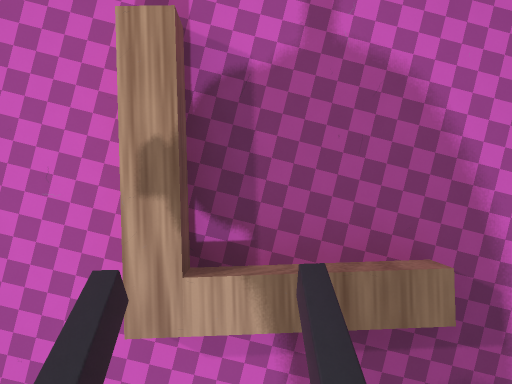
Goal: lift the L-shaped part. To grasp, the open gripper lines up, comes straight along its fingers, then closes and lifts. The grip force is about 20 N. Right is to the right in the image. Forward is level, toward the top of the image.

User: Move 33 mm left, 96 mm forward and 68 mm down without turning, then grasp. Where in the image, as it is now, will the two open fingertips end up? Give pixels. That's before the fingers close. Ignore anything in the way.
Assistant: (100, 35) and (203, 33)

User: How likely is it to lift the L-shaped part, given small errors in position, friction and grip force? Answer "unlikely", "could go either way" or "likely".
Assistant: likely

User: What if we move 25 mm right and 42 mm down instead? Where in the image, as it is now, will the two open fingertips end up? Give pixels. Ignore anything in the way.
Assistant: (226, 257) and (346, 254)

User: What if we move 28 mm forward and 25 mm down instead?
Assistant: (149, 184) and (286, 180)
